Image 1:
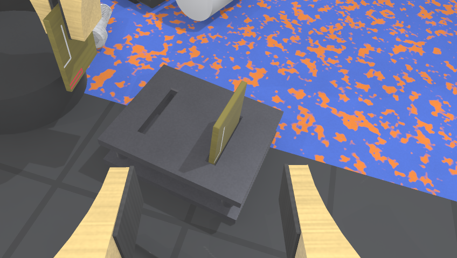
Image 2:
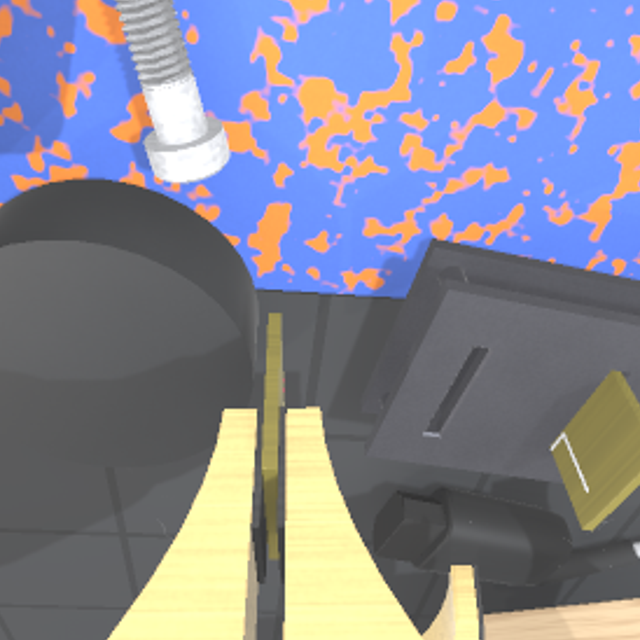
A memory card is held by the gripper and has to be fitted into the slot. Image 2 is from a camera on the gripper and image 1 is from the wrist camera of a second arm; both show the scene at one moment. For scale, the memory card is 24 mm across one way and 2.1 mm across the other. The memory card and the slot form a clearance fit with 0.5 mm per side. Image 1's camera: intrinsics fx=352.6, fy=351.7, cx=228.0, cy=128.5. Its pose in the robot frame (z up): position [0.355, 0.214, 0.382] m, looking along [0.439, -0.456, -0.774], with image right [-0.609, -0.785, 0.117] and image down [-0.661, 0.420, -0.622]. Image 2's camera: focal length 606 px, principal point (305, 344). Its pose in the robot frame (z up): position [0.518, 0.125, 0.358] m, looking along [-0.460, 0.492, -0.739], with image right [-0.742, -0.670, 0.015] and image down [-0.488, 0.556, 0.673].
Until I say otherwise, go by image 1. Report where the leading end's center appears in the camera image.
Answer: (82, 71)
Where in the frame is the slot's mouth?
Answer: (158, 109)
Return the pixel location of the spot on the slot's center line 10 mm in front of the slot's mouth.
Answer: (157, 91)
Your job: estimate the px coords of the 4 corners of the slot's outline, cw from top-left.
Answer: (170, 88), (177, 91), (144, 133), (137, 130)
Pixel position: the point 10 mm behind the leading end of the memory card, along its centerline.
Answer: (77, 52)
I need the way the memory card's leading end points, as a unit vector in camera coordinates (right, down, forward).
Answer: [-0.12, 0.62, 0.77]
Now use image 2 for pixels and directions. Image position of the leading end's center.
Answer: (277, 363)
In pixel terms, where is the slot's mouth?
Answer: (455, 395)
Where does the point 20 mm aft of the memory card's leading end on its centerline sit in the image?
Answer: (274, 451)
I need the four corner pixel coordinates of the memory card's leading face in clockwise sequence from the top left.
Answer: (268, 312), (280, 312), (284, 407), (273, 407)
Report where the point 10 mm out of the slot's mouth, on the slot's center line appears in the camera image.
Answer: (466, 434)
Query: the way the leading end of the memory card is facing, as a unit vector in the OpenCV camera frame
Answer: [-0.02, -0.67, 0.74]
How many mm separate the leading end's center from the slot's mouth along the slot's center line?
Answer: 1.3 mm
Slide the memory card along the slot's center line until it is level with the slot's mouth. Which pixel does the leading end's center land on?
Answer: (277, 358)
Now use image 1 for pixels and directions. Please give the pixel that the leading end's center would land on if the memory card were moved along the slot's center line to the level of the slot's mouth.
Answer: (83, 73)
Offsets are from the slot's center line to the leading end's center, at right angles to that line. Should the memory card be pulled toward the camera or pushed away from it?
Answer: pulled
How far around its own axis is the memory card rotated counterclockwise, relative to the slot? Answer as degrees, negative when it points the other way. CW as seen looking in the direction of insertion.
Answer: 14
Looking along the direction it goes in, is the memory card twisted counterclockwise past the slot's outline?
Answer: Yes.
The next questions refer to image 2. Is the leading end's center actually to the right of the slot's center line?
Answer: No
